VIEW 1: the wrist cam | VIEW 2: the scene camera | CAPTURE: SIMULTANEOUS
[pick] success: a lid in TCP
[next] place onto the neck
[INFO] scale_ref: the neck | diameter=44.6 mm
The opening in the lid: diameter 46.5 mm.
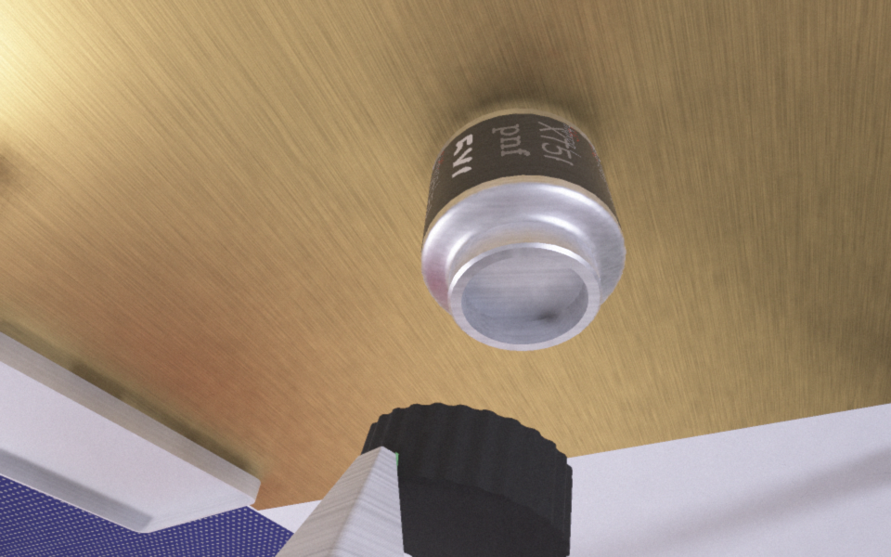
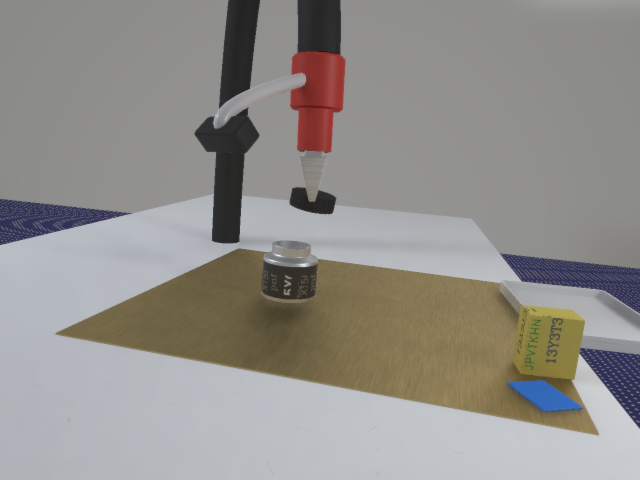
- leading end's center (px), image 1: (466, 462)
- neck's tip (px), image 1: (524, 304)
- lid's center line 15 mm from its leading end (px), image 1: (455, 524)
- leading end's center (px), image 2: (311, 207)
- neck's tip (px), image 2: (291, 244)
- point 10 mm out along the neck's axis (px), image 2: (292, 235)
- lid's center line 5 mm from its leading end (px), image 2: (312, 203)
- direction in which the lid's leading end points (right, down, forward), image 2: [-0.21, 0.94, 0.27]
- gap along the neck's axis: 44 mm
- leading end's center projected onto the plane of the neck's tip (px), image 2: (308, 245)
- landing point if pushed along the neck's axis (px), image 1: (469, 327)
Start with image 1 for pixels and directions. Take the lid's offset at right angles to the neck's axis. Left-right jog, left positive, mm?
-16 mm
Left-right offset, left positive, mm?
16 mm
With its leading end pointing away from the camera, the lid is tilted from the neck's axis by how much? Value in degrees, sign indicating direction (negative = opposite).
0
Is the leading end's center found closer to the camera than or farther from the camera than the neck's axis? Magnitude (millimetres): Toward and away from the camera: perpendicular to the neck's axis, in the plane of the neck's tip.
farther, 10 mm
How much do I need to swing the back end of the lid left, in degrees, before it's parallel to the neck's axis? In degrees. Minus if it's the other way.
-9
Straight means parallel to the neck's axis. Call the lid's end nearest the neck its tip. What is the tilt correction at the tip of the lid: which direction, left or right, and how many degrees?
Left, 9°
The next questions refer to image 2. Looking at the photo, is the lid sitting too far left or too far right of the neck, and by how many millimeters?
Too far right, 19 mm
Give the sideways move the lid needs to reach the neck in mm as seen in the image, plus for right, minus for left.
-19 mm
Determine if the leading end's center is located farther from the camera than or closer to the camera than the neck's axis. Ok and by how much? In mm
closer, 1 mm
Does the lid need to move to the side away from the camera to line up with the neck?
Yes
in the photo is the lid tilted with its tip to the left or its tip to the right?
left
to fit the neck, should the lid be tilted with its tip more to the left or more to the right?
right
